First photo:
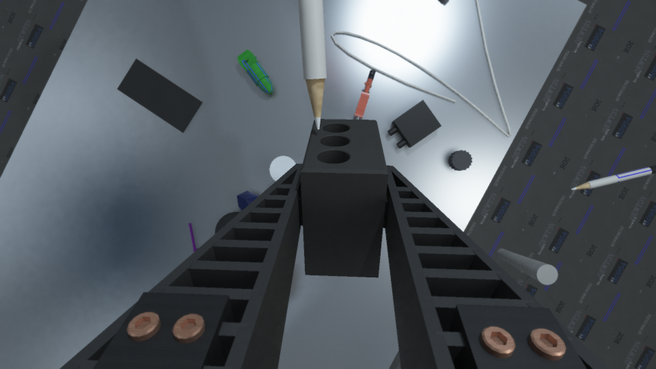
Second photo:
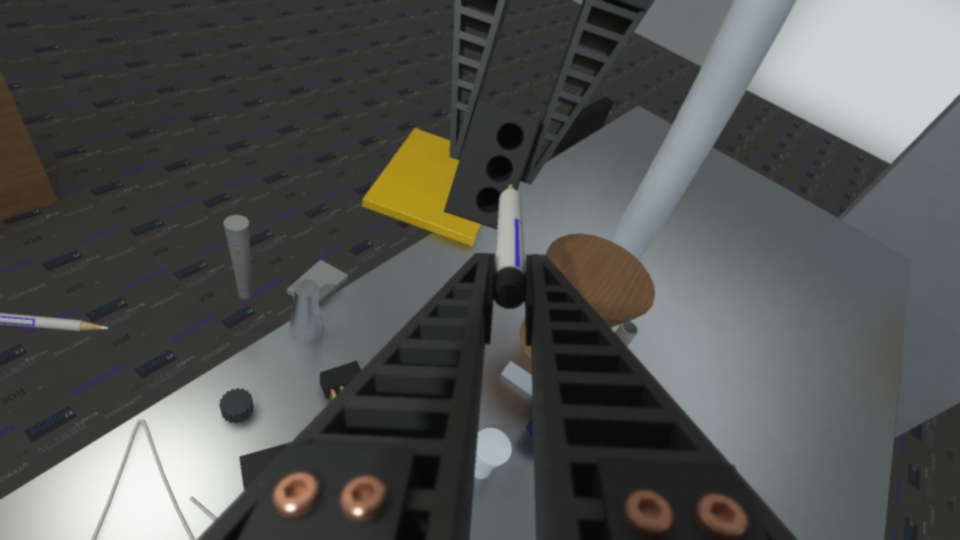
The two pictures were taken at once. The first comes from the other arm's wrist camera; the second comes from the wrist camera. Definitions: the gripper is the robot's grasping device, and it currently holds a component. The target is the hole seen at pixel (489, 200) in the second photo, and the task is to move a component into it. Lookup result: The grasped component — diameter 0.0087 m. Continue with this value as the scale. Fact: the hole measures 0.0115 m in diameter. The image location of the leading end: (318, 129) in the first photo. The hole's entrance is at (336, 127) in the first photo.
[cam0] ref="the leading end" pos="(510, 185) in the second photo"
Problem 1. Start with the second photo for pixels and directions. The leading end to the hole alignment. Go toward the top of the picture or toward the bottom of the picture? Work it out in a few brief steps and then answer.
Leading end at (510, 185), hole at (489, 200)
Gap along the axis ≈ 2.5 mm
Pushed straight in, it lands at (510, 185)
Its miss has a component of 15.6 px toward the top of the picture
Scale that way ≈ 2.28 px/mm
Offset = 15.6 / 2.28 = 6.8 mm
Answer: Down
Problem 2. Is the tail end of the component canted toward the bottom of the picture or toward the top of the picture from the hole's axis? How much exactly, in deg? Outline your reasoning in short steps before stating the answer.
Leading end at (510, 185)
50 mm back along its center line: (510, 227)
If it were straight, that would be at (510, 200)
The difference has a component of 28.0 px toward the bottom of the picture
At about 2.91 px/mm, that's 28.0 / 2.91 = 9.6 mm
Its tail end leans asin(9.6 / 50) = 11° that way, so its leading end points toward the top of the picture
Answer: 11° down
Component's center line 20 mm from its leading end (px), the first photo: (314, 76)
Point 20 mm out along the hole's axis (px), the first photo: (336, 79)
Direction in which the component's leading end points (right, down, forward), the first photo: [0.05, 0.95, 0.32]
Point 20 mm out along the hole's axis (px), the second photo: (487, 206)
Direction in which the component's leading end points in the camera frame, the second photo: [0.06, -0.44, 0.90]
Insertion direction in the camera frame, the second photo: [0.06, -0.26, 0.96]
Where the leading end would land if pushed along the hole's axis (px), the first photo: (318, 135)
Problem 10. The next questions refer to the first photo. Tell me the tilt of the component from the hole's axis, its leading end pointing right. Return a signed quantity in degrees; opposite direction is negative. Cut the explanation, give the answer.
3
